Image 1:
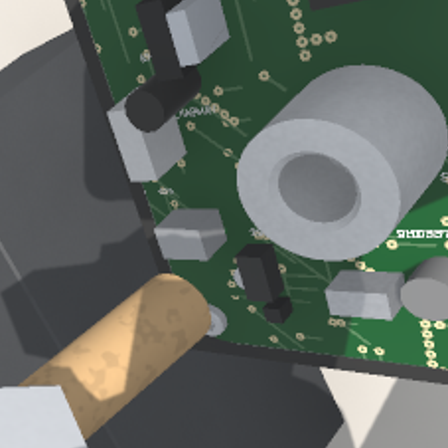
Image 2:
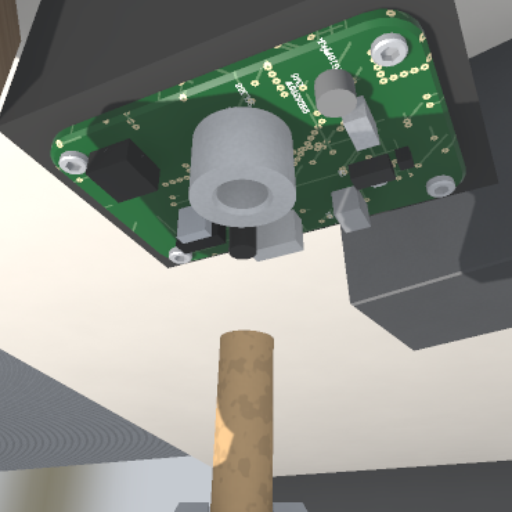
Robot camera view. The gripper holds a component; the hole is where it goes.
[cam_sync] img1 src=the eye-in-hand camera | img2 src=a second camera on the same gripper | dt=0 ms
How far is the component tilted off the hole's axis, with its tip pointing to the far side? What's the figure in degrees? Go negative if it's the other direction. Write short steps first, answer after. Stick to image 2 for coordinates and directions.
Tip at (247, 338)
20 mm back along its center line: (241, 494)
If it were straight, that would be at (248, 492)
The difference has a component of 2.5 px to the far side
At about 1.42 px/mm, that's 2.5 / 1.42 = 1.8 mm
Its rear end leans asin(1.8 / 20) = 5° that way, so its tip points to the near side
Answer: -5
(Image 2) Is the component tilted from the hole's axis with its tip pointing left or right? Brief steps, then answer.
Tip at (247, 338)
20 mm back along its center line: (241, 494)
If it were straight, that would be at (248, 492)
The difference has a component of 6.1 px left
At about 7.91 px/mm, that's 6.1 / 7.91 = 0.8 mm
Its rear end leans asin(0.8 / 20) = 2° that way, so its tip points right
Answer: Right
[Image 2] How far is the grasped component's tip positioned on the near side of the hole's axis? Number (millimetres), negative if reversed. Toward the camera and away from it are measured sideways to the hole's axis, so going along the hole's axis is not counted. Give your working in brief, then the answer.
Image 2: tip at (247, 338), hole at (242, 198)
Image 1: tip at (177, 307), hole at (312, 193)
Let g be the gap along the axis, d the offset away from image 2's camera, and s the offset to the right in image 2
s ≈ 0.6 mm
In image 2 it looks 20.6 mm out along the axis: 0.81 g + 0.58 d = 20.6
In image 1 it looks -2.4 mm across the axis (right is positive): -0.94 d + 0.34 s = -2.4
Solving: g = 23.4 mm, d = 2.8 mm
Answer: -2.8
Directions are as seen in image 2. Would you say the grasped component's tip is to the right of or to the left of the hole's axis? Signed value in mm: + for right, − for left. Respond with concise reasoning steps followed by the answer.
Tip at (247, 338), hole at (242, 198)
Gap along the axis ≈ 23.4 mm
Pushed straight in, it lands at (246, 207)
Its miss has a component of 3.6 px right
Scale that way ≈ 5.87 px/mm
Offset = 3.6 / 5.87 = 0.6 mm
Answer: 0.6
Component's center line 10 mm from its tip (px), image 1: (115, 359)
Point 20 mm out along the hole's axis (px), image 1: (220, 295)
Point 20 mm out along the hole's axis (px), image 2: (242, 308)
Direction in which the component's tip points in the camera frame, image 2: [0.04, -0.84, 0.55]
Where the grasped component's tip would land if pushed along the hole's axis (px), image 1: (288, 188)
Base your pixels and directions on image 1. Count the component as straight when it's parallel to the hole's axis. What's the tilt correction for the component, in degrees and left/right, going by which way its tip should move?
6° left
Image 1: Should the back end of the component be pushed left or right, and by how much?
Right, 6°
